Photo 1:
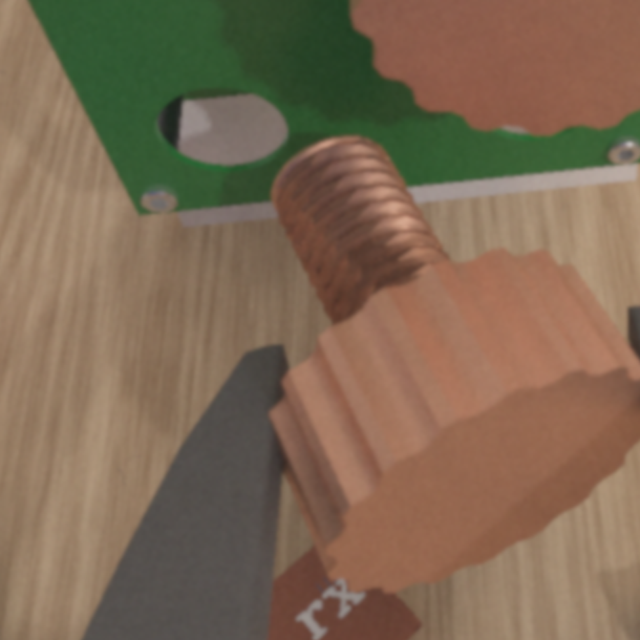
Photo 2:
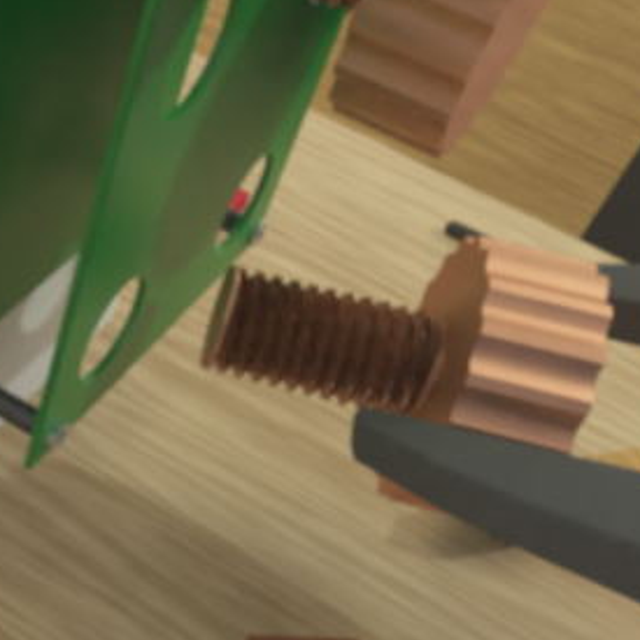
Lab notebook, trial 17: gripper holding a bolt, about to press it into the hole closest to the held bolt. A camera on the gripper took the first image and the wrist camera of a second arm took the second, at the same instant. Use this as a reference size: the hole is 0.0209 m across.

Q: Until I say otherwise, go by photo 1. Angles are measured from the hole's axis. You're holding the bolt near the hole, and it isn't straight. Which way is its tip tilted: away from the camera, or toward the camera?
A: away

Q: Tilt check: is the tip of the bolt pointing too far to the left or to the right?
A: left

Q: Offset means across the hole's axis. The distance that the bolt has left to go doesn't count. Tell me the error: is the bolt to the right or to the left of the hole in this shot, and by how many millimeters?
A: To the right, 17 millimeters

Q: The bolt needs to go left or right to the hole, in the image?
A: Left

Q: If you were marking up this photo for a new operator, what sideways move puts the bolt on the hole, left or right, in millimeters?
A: Left, 17 mm

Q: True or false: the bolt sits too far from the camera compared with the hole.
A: False

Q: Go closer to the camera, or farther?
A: Farther.
